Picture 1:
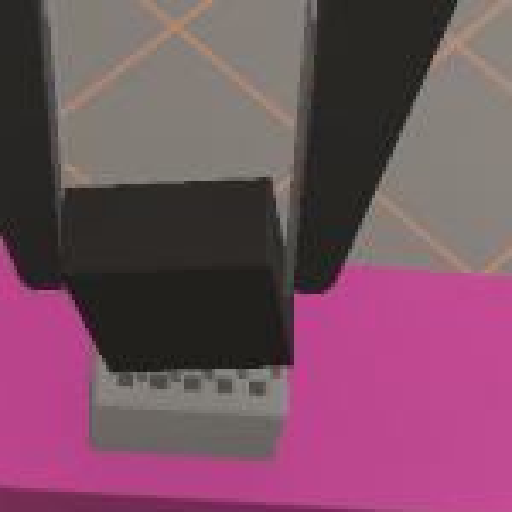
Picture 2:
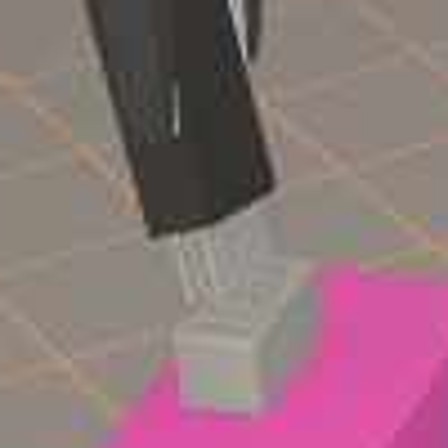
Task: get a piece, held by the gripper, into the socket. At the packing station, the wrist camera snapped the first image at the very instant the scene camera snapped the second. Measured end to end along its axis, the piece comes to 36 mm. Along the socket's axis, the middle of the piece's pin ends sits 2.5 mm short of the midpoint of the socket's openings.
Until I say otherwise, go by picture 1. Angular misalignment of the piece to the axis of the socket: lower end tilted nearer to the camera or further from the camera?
further
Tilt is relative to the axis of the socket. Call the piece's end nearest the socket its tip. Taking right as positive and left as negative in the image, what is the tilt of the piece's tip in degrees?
10°
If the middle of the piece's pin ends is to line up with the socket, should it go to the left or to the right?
left
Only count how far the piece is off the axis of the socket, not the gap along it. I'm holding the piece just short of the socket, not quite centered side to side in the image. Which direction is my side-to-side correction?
Leftward.
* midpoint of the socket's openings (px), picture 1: (192, 368)
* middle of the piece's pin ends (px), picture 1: (210, 359)
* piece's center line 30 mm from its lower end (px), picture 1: (173, 249)
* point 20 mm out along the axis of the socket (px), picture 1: (216, 252)
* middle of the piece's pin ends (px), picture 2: (233, 283)
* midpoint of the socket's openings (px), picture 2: (243, 296)
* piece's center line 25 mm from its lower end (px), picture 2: (176, 71)
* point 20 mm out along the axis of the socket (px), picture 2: (224, 140)
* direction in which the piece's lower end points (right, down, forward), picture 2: [0.22, 0.93, 0.30]
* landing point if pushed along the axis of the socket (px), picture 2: (235, 302)
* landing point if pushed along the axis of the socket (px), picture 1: (207, 372)
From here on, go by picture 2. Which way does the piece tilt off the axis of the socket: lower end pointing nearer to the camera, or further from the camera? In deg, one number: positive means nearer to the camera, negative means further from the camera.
19
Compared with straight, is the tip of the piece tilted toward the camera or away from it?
The tip is tilted 19° toward the camera.
